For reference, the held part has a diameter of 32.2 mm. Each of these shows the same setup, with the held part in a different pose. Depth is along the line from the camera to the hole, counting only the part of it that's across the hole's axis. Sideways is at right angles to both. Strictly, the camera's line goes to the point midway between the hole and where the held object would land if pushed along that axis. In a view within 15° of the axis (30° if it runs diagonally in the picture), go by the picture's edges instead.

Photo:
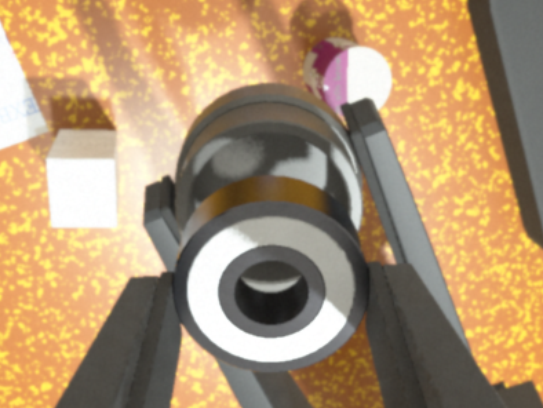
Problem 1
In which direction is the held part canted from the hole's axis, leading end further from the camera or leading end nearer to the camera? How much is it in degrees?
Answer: 0 deg

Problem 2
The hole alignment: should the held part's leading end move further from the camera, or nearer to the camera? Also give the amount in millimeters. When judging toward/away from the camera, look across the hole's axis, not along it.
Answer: 0 mm

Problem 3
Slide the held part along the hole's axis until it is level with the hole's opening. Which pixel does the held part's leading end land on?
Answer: x=269, y=212

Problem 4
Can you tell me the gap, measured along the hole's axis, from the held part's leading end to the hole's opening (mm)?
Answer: 21 mm

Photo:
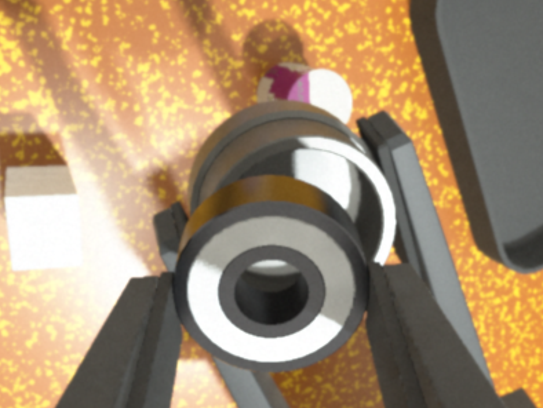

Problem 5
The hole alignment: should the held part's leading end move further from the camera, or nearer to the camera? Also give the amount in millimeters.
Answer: further, 3 mm

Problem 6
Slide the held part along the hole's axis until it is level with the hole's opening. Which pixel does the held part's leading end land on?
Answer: x=260, y=235

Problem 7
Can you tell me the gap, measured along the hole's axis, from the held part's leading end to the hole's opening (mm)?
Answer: 12 mm

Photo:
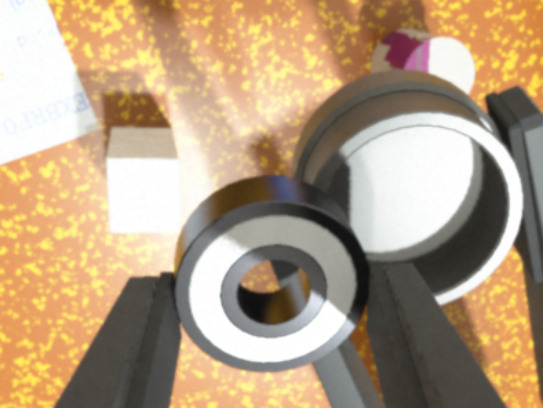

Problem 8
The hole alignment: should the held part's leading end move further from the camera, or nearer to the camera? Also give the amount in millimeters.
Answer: nearer, 1 mm

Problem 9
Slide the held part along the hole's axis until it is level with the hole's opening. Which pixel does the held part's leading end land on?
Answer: x=266, y=256

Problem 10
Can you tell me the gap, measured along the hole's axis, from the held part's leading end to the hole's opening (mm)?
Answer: 2 mm

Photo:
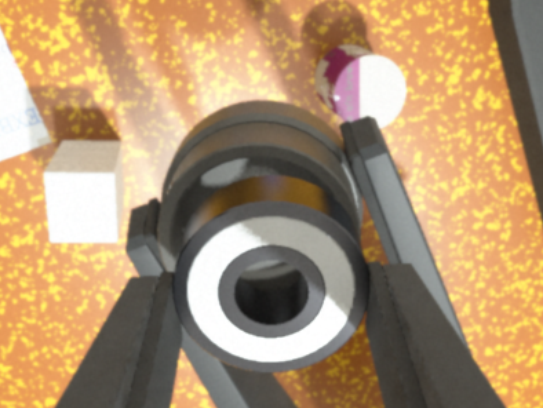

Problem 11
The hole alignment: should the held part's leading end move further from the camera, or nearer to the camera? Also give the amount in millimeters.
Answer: 0 mm

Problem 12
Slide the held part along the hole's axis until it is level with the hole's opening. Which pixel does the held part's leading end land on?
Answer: x=271, y=241

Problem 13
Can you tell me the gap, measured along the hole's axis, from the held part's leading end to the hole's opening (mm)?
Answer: 8 mm

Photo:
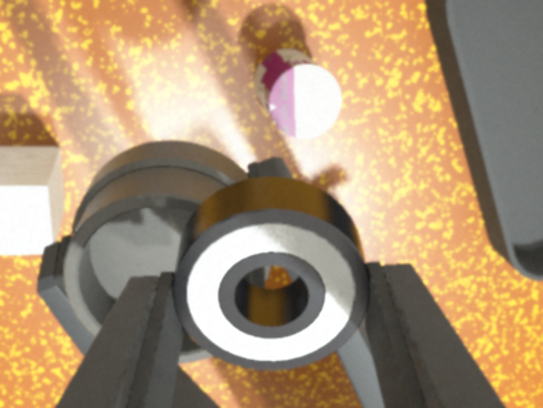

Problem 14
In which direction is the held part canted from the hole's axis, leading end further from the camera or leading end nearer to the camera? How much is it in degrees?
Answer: nearer, 3 deg

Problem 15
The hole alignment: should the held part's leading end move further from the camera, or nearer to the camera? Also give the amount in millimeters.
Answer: further, 12 mm

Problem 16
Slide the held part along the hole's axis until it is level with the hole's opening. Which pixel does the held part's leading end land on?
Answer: x=270, y=242

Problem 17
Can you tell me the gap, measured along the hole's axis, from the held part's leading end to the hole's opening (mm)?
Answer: 6 mm

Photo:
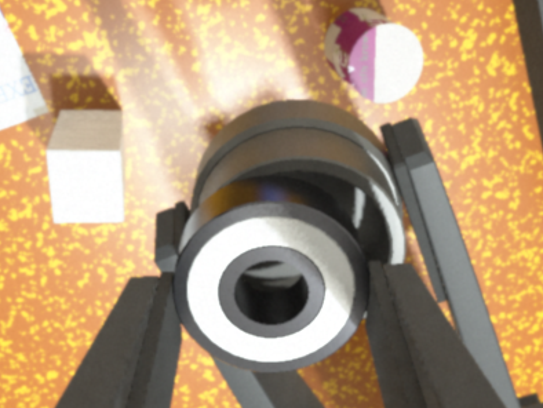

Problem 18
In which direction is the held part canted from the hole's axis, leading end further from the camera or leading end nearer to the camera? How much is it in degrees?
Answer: further, 5 deg

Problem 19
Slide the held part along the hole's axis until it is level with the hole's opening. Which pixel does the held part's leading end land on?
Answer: x=270, y=257

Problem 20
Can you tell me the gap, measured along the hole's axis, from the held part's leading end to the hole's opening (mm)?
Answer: 2 mm
